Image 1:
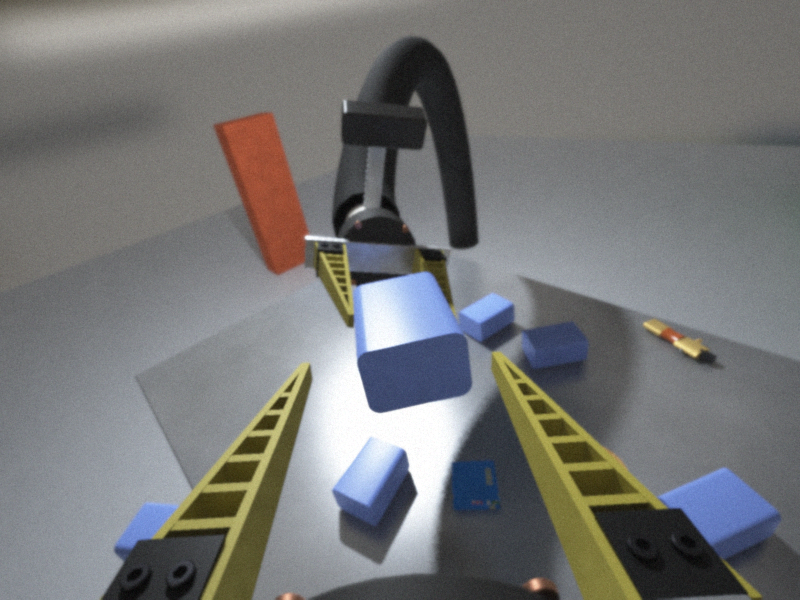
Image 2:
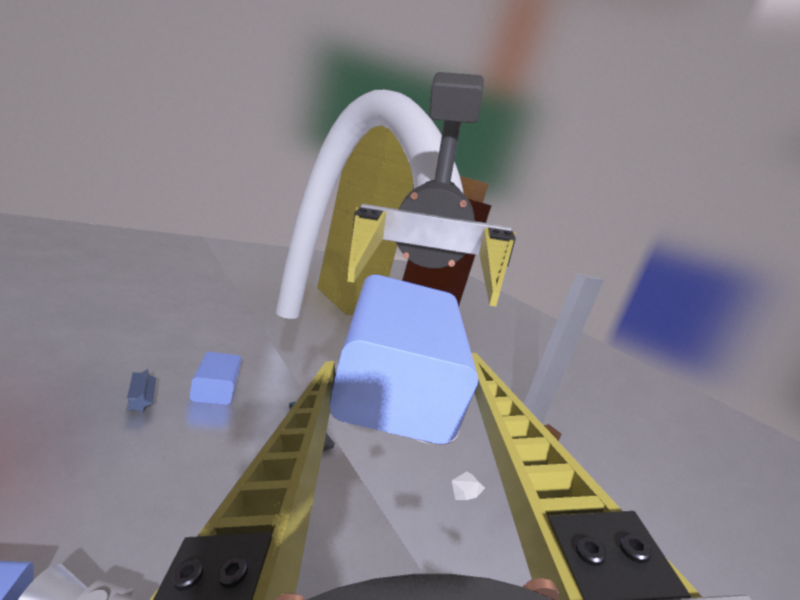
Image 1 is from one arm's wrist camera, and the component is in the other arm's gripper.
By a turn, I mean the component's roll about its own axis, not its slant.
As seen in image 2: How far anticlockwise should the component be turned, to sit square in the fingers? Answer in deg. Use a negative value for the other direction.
18

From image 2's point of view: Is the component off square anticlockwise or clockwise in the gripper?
clockwise

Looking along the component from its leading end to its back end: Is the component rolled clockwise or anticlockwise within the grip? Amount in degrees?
anticlockwise, 18°

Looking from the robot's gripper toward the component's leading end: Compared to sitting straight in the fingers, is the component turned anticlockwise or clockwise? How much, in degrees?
clockwise, 18°
